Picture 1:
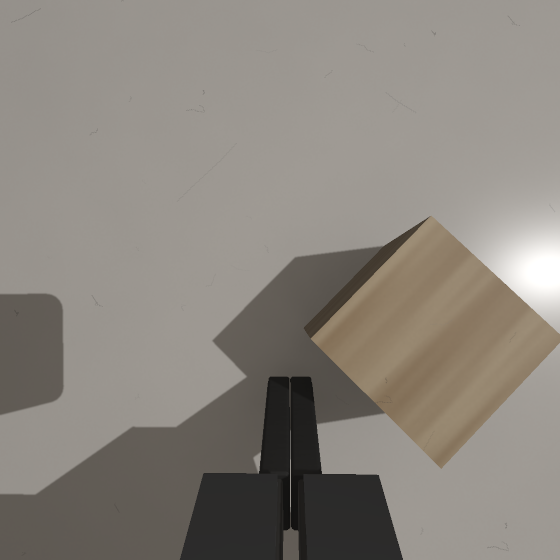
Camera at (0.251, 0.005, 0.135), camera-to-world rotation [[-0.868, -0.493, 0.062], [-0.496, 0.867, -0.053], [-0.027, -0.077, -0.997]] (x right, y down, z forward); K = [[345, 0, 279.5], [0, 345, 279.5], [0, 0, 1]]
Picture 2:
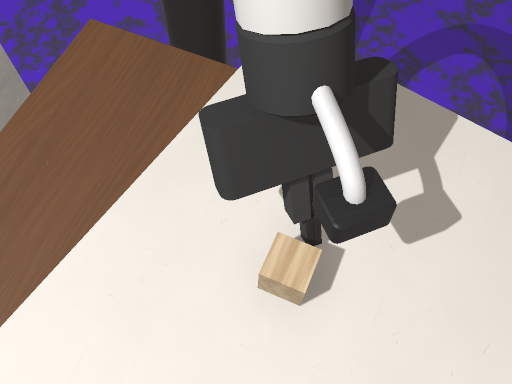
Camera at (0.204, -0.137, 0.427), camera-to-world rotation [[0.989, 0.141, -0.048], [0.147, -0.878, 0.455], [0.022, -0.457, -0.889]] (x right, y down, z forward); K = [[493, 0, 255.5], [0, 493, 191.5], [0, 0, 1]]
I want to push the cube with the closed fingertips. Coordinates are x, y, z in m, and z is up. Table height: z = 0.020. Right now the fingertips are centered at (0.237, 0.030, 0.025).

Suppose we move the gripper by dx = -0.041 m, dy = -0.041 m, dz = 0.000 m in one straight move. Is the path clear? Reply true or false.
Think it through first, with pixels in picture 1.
Path of the gripper's tip: (290, 399) to (469, 351)
Height above the table: 0.005 m to 0.005 m
After 0.010 m, a finger hits the cube at (343, 368).
Answer: false

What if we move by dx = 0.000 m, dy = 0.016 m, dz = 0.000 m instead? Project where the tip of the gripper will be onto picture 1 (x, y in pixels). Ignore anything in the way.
(264, 445)

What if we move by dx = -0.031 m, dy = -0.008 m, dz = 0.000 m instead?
(390, 426)
